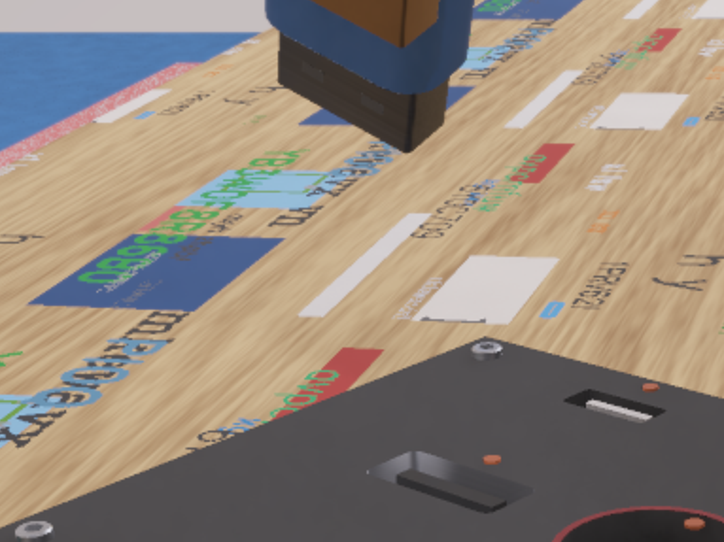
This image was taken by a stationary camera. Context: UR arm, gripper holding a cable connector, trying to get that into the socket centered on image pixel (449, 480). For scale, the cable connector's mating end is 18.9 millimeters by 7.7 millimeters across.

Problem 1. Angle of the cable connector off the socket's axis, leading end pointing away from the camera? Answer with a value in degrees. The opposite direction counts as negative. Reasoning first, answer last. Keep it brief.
If it were straight, the cable connector would be seen about 78° from end-on
It's seen about 50° from end-on
Its top leans 78 - 50 = 28° towards the camera, so its leading end points away from the camera
Answer: 28

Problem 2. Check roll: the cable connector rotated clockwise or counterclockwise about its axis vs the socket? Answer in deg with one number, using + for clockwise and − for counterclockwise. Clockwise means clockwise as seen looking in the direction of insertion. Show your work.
Across its leading end, its midline runs from (294, 67) to (427, 140)
Matched to the socket, that would run from (304, 61) to (418, 146)
So it's rolled about 10° counterclockwise
Answer: -10

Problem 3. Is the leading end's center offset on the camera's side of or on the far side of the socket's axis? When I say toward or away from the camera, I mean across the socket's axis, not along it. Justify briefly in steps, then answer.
Leading end at (360, 103), socket at (449, 480)
Gap along the axis ≈ 38.3 mm
Pushed straight in, it lands at (384, 414)
Its miss has a component of 70.5 px away from the camera
Scale that way ≈ 3.2 px/mm
Offset = 70.5 / 3.2 = 22.0 mm
Answer: Far side

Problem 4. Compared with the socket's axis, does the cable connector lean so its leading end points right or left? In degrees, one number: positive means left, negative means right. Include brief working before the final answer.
Leading end at (360, 103)
10 mm back along its center line: (365, 32)
If it were straight, that would be at (353, 14)
The difference has a component of 11.5 px right
At about 8.99 px/mm, that's 11.5 / 8.99 = 1.3 mm
Its top leans asin(1.3 / 10) = 7° that way, so its leading end points left
Answer: 7

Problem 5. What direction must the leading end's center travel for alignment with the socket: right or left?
Right

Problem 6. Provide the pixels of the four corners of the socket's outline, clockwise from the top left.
(362, 472), (414, 449), (539, 490), (487, 515)

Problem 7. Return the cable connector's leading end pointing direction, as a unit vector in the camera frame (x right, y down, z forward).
[-0.11, 0.61, 0.78]
